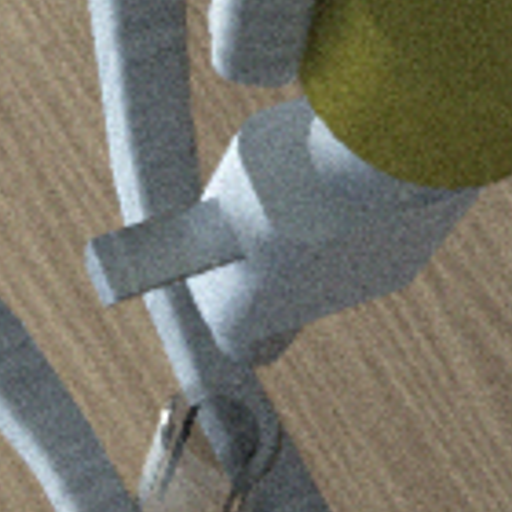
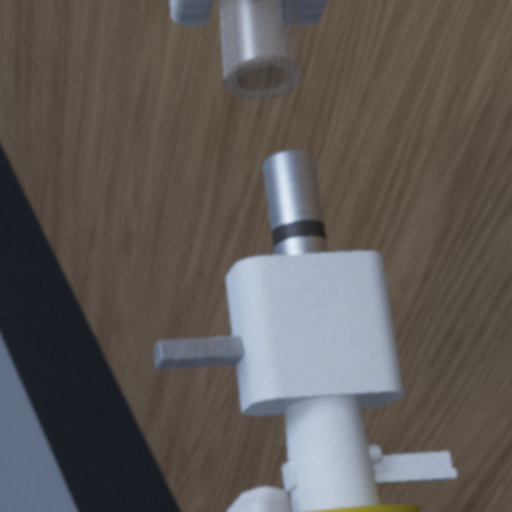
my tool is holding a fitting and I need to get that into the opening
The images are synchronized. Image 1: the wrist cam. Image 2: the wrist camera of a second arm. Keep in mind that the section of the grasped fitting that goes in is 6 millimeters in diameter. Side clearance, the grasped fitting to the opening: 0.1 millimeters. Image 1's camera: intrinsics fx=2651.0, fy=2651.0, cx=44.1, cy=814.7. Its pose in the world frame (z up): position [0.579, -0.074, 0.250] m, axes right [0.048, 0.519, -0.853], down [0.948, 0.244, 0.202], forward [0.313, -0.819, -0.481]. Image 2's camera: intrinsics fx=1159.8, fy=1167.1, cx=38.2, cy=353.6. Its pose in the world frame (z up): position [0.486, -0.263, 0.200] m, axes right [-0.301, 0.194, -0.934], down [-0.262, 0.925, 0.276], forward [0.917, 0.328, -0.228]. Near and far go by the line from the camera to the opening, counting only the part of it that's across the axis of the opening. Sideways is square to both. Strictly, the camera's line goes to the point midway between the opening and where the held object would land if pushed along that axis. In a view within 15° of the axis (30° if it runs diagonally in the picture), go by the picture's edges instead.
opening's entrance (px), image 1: (222, 432)
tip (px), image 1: (250, 330)
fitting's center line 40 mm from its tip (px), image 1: (428, 61)
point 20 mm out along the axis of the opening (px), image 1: (267, 320)
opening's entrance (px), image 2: (264, 80)
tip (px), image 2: (288, 160)
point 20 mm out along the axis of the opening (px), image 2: (276, 231)
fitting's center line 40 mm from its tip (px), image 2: (335, 505)
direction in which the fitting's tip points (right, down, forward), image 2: [-0.07, -0.97, 0.25]
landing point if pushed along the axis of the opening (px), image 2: (281, 69)
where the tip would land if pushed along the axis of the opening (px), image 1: (223, 397)
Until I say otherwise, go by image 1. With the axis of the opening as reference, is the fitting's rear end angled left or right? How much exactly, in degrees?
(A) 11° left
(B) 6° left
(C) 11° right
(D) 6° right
D
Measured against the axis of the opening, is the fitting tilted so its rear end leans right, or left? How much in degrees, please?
right, 6°
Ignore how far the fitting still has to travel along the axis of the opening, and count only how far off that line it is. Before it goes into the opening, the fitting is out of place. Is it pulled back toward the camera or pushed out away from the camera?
Pushed out
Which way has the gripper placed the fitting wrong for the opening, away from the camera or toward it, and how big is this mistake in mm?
Away from the camera, 2.8 mm.
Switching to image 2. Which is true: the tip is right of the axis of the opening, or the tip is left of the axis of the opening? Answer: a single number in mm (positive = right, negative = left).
2.1
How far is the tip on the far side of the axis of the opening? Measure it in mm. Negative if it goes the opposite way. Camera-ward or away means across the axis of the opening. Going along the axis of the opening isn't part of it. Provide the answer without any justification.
-2.1
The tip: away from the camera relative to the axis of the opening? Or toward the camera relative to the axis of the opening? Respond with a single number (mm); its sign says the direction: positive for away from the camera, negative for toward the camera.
-2.1
